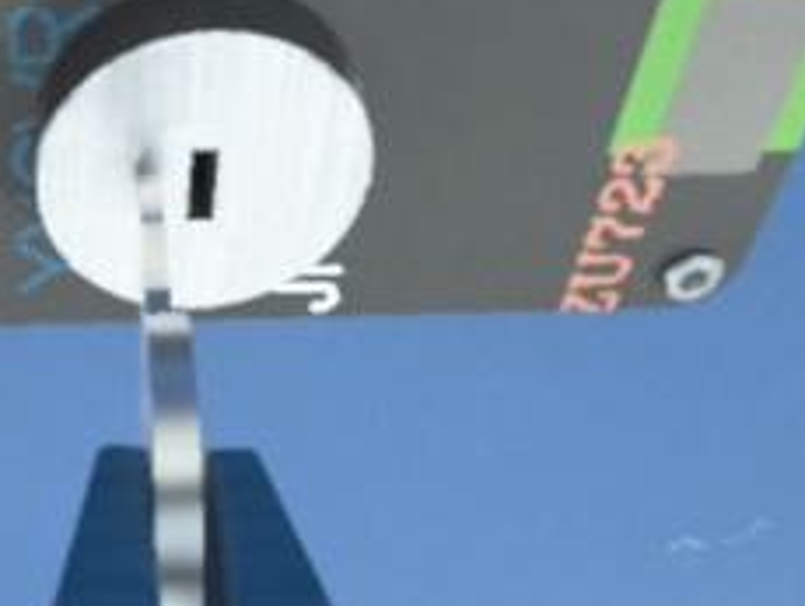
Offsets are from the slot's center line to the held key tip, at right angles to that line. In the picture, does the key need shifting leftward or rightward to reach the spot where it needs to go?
It needs shifting rightward.
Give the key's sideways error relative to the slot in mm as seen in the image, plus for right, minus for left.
-5 mm
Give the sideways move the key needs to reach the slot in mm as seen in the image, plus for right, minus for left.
+5 mm
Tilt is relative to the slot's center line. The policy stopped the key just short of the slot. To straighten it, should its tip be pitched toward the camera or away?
Its tip should be pitched away from the camera.
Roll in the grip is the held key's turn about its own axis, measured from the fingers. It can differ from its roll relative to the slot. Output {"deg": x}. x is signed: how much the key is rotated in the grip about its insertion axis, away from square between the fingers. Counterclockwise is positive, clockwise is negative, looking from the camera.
{"deg": 6}
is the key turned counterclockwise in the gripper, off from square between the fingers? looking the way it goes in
yes
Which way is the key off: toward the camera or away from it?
Toward the camera, 1 mm.
